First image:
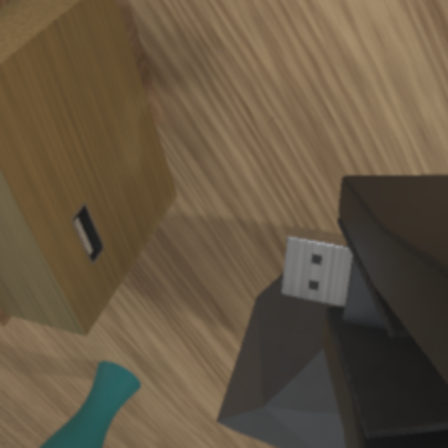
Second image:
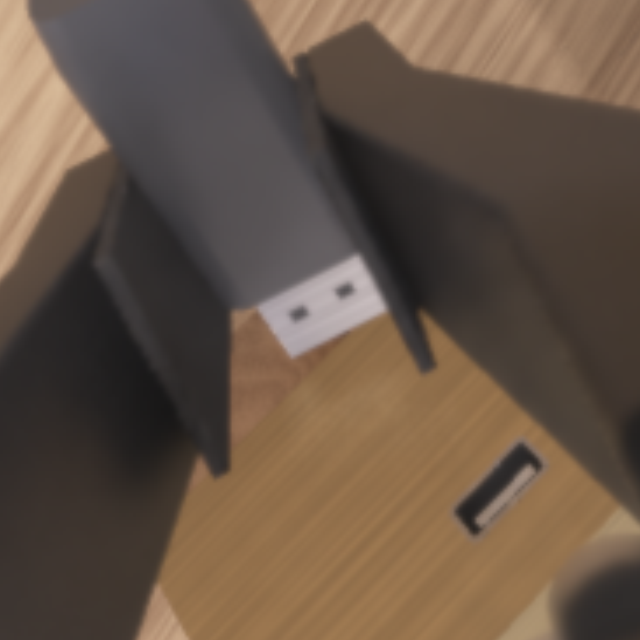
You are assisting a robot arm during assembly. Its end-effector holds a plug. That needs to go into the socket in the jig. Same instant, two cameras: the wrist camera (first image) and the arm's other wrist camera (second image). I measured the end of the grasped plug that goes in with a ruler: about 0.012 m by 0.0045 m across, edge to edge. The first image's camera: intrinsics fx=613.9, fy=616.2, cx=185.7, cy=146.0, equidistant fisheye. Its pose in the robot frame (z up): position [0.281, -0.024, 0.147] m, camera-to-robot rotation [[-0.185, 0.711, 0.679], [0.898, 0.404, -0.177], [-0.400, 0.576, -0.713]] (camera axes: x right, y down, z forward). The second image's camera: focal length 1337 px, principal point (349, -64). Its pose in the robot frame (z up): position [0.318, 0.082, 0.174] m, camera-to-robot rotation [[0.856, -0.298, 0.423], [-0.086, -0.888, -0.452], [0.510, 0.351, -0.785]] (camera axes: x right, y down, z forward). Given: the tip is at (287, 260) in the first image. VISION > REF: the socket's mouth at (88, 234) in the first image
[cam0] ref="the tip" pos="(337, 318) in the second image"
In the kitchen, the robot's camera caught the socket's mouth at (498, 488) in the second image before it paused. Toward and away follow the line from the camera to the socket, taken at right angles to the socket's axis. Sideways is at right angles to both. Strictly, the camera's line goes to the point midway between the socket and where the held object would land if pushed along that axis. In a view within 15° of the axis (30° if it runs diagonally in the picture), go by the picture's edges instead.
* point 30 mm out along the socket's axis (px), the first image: (218, 251)
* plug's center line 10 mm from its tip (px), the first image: (341, 270)
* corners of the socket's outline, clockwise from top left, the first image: (84, 204), (103, 247), (92, 262), (72, 219)
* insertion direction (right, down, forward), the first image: [-0.89, -0.04, 0.46]
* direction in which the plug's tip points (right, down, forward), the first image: [-0.91, -0.14, 0.39]
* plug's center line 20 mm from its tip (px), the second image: (261, 199)
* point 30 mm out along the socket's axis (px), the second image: (393, 378)
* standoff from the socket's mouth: 43.7 mm
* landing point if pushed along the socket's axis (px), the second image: (498, 488)
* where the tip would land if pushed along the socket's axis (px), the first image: (88, 234)
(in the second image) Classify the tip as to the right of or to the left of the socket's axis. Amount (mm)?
0.0 mm
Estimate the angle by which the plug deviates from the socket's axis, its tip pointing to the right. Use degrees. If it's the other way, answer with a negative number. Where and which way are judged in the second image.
-7
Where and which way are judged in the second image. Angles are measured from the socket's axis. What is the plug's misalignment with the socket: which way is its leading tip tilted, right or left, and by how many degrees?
Left, 7 degrees
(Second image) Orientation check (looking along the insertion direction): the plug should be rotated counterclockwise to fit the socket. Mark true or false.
True
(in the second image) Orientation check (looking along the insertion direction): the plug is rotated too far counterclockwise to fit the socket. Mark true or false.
False
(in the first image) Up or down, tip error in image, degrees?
Up 5°
